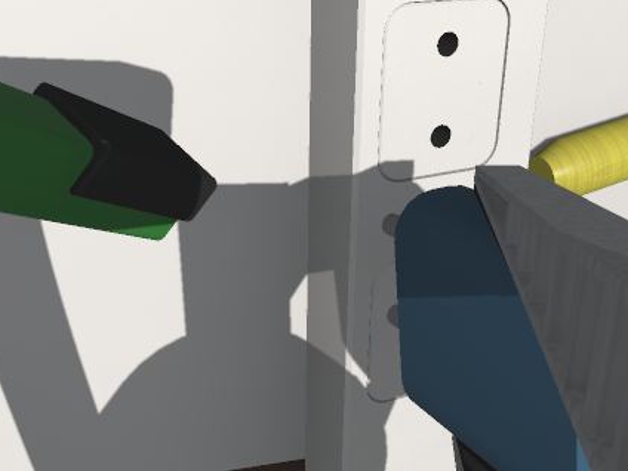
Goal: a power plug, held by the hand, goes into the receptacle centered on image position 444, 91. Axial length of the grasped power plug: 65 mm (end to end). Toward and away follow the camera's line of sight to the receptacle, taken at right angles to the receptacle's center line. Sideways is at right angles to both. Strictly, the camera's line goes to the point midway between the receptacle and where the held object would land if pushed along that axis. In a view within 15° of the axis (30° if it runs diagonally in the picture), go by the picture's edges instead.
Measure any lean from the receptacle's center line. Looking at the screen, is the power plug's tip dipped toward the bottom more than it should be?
Yes
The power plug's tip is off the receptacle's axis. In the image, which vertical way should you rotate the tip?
Up
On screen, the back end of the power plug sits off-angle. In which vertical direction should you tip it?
Down
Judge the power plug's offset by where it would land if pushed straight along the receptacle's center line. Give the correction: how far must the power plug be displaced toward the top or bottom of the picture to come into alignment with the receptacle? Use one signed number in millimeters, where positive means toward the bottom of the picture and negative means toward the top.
-35 mm
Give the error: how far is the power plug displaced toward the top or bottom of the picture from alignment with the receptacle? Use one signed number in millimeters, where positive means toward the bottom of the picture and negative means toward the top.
+35 mm
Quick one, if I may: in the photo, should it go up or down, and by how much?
Up, 35 mm
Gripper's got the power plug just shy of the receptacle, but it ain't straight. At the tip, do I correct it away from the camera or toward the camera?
Toward
